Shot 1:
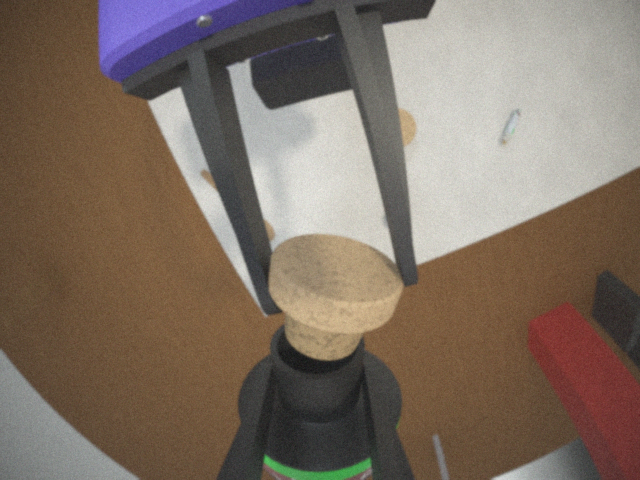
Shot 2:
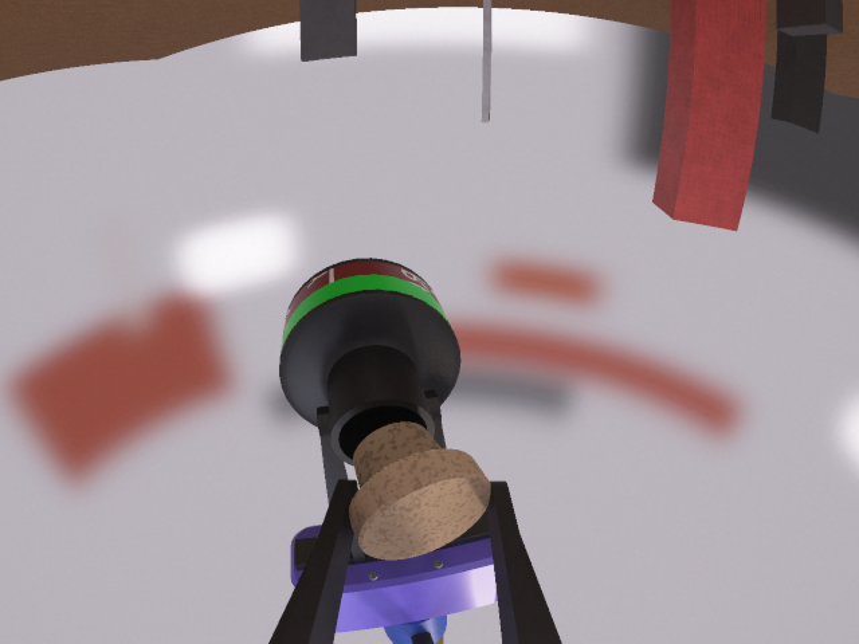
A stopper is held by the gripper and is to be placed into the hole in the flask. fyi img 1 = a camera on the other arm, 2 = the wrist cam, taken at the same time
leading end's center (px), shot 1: x=322, y=332
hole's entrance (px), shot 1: x=317, y=343
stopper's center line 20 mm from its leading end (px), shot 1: x=332, y=290
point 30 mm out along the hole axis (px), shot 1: x=314, y=281
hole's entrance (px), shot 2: x=383, y=437
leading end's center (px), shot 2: x=392, y=451
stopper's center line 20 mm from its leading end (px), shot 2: x=414, y=495
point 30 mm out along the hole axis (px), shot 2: x=397, y=507
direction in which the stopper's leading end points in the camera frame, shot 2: [-0.41, -0.49, 0.77]
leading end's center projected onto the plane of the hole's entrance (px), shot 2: x=389, y=438
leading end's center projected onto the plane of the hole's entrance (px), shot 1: x=322, y=344

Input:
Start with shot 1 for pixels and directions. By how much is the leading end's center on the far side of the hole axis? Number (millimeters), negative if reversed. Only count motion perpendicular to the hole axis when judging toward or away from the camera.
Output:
-1

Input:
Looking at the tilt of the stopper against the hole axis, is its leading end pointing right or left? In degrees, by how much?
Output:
12° left

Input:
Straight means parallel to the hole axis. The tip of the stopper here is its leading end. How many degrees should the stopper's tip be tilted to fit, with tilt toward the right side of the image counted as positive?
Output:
12°

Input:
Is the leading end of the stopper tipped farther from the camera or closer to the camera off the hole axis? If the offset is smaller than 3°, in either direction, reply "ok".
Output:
ok

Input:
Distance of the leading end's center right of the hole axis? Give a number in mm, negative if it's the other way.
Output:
+2

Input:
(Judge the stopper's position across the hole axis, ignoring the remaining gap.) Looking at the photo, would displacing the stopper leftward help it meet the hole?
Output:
Yes
